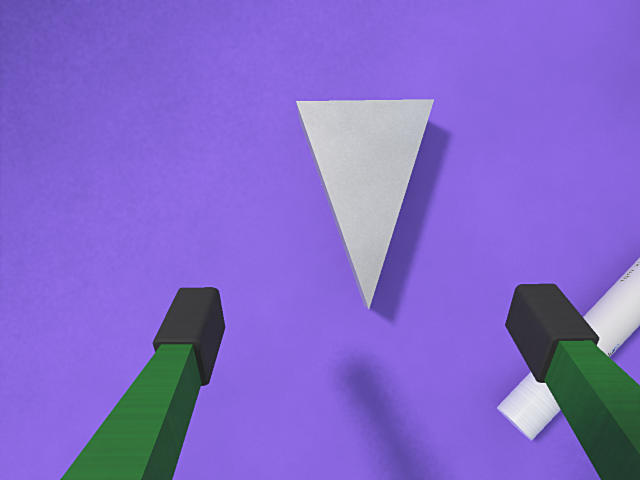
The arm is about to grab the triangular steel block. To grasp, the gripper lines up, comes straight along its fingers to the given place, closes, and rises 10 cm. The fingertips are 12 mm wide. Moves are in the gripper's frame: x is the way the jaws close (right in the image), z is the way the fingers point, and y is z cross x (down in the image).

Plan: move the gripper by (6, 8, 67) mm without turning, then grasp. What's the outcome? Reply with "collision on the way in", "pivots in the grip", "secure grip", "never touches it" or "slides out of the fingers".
secure grip

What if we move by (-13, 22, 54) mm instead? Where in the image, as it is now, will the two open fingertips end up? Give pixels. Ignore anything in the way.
(224, 264) and (412, 262)

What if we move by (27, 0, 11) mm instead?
(322, 283) and (587, 281)
